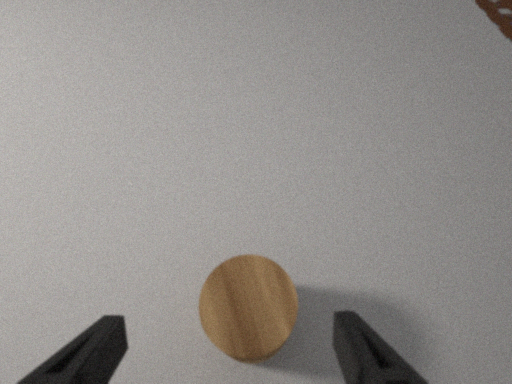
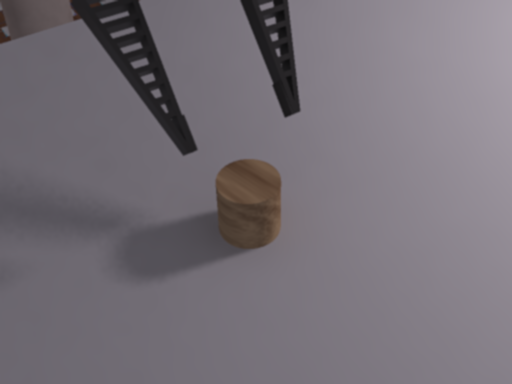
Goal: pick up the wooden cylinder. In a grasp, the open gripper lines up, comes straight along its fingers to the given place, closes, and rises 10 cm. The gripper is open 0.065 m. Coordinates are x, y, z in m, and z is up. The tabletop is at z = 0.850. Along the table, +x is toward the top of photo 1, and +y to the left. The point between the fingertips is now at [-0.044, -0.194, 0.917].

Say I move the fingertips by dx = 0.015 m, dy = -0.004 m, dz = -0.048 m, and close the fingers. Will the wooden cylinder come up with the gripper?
Yes

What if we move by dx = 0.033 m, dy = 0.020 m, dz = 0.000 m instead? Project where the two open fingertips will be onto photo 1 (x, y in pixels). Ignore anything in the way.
[94, 235] and [267, 232]

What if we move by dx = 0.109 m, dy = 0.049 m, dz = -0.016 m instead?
[94, 122] and [211, 120]

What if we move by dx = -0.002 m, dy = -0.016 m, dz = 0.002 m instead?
[176, 339] and [389, 335]

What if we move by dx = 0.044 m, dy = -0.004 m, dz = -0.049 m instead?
[189, 254] and [311, 251]

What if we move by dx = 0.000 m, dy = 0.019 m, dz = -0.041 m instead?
[119, 345] and [269, 342]

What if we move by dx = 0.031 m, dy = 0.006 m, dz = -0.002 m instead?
[130, 242] and [303, 238]

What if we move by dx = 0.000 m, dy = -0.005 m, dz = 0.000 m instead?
[143, 331] and [349, 328]

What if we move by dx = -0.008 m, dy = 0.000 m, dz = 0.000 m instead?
[120, 361] and [336, 357]
